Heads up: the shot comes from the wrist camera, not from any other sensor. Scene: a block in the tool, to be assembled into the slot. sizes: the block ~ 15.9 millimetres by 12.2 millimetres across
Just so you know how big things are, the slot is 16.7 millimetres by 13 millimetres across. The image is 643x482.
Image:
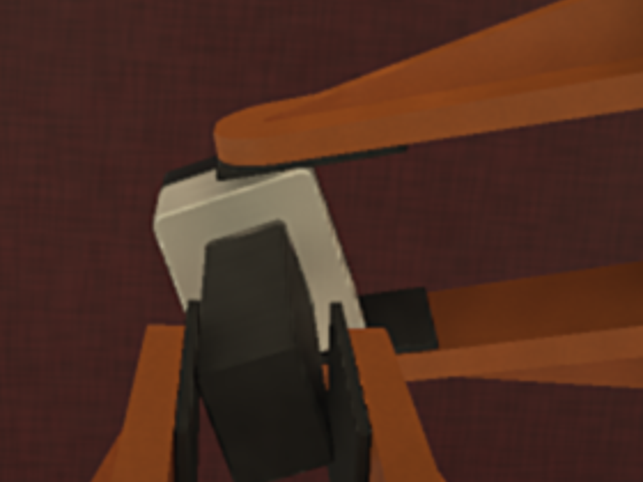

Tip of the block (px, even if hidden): (260, 282)
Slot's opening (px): (260, 279)
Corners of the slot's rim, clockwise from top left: (202, 243), (283, 217), (318, 314), (238, 339)
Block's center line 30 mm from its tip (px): (264, 385)
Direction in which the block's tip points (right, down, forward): [0.02, -0.22, 0.98]
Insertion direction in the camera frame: [0.02, -0.22, 0.98]
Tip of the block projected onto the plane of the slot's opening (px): (259, 266)
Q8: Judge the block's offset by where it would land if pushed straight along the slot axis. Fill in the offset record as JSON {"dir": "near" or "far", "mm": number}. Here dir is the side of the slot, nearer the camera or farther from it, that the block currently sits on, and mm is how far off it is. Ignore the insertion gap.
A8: {"dir": "near", "mm": 2.1}
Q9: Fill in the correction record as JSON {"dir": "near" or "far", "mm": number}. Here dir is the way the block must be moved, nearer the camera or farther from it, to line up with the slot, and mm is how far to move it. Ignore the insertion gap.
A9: {"dir": "far", "mm": 2.1}
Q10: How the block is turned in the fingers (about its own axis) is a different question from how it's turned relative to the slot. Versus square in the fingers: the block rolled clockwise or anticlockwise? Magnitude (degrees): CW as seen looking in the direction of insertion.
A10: Anticlockwise, 20 deg
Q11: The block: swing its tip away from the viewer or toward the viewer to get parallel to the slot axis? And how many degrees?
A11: 0 deg
